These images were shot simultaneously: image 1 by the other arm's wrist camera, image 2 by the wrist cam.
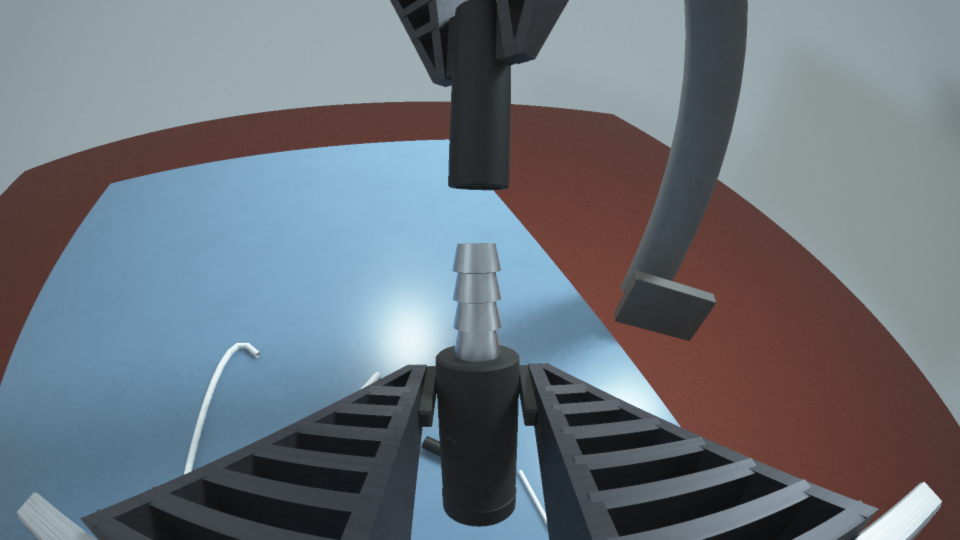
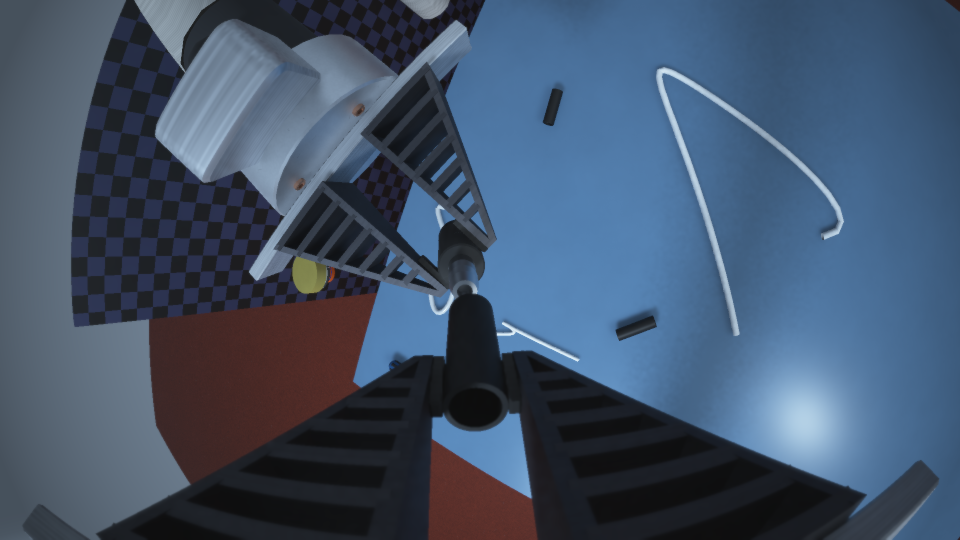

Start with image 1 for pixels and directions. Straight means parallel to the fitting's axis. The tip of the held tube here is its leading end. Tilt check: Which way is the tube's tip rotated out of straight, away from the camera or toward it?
The tip is rotated 2° away from the camera.
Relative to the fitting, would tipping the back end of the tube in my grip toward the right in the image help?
No
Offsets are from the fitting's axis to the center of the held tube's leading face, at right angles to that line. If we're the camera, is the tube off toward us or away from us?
away from us
